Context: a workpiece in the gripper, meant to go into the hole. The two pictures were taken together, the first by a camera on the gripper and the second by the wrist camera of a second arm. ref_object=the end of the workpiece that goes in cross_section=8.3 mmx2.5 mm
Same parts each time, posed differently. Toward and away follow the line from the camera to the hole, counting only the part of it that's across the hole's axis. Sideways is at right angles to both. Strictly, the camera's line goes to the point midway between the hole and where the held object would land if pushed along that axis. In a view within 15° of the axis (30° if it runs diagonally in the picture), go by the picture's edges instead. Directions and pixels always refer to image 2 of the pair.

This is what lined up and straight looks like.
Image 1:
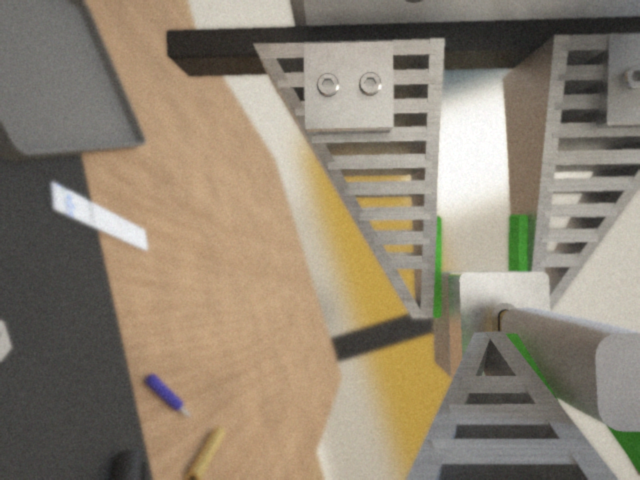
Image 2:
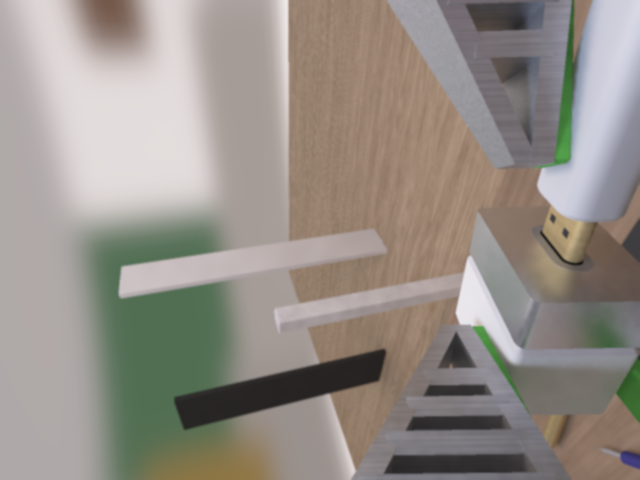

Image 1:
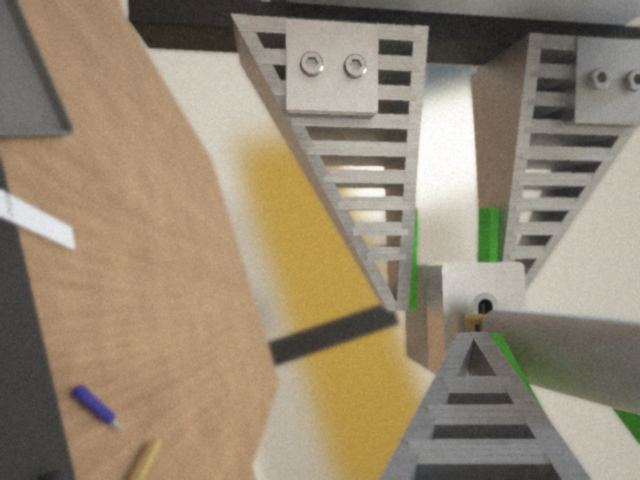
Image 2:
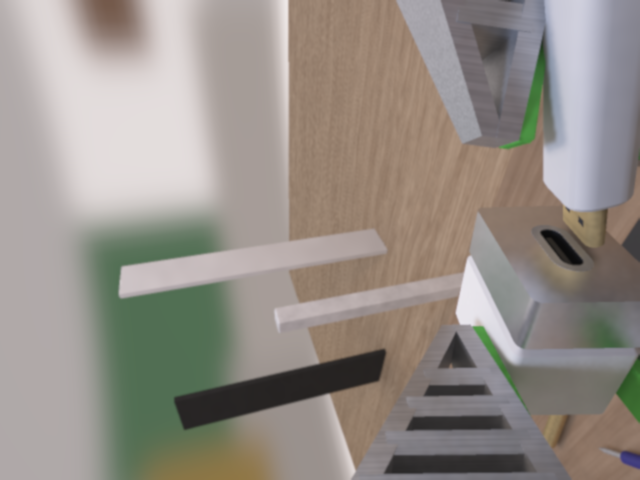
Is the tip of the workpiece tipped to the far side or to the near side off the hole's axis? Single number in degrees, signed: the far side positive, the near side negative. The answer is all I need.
10

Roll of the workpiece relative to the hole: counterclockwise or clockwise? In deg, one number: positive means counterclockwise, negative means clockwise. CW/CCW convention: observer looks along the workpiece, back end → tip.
0

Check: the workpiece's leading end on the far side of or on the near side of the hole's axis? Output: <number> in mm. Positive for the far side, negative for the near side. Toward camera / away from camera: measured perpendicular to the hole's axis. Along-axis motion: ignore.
4.0

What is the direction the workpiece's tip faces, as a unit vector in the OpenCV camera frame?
[0.30, 0.78, 0.55]

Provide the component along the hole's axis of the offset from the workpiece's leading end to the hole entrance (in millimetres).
1.0 mm

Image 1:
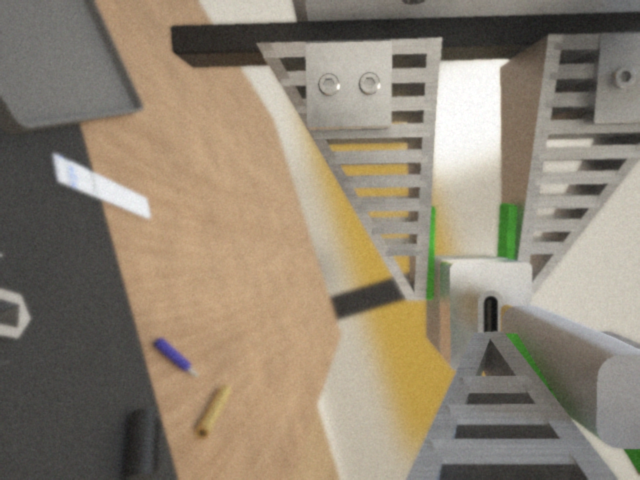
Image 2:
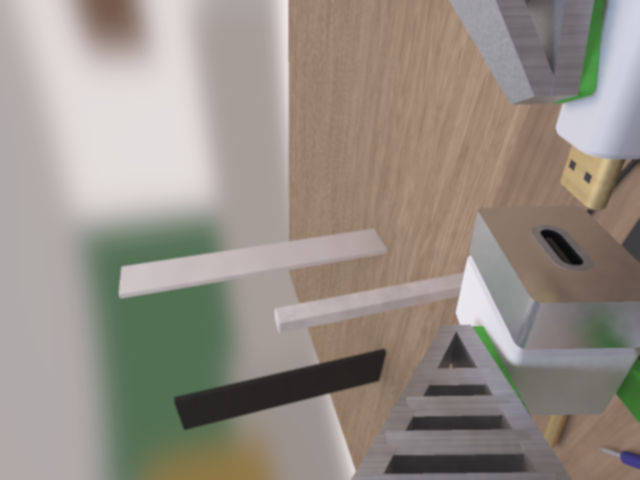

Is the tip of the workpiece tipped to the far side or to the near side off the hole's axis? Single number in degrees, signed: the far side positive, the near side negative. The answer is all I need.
0

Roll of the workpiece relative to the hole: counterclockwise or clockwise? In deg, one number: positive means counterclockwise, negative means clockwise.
0

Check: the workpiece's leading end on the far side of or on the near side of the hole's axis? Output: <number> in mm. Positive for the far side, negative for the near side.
0.0

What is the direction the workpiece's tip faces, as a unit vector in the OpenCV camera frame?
[0.03, 0.83, 0.56]

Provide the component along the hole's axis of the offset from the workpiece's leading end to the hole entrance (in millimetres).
8.1 mm

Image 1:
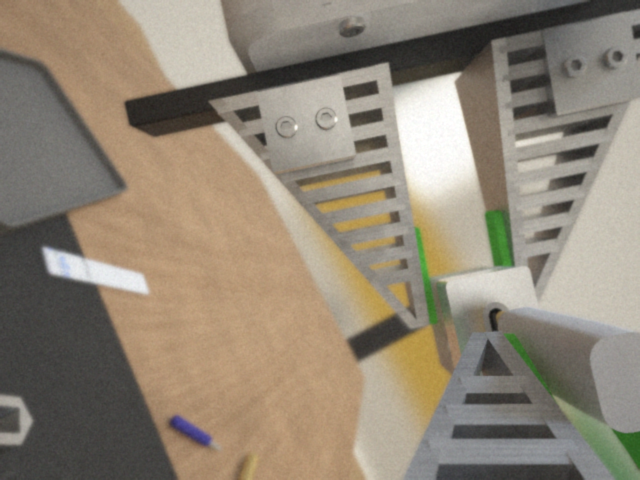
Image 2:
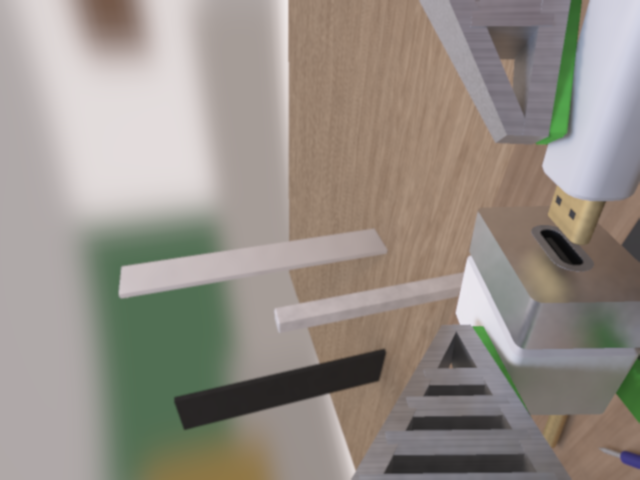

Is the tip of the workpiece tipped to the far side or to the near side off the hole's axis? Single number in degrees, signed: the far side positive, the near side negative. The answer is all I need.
0

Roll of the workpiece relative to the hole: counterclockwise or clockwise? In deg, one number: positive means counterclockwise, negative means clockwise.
0

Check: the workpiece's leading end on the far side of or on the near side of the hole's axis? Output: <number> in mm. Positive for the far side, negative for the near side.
0.0

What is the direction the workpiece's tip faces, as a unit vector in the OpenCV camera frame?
[0.03, 0.83, 0.56]

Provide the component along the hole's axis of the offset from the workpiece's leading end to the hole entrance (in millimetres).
3.0 mm
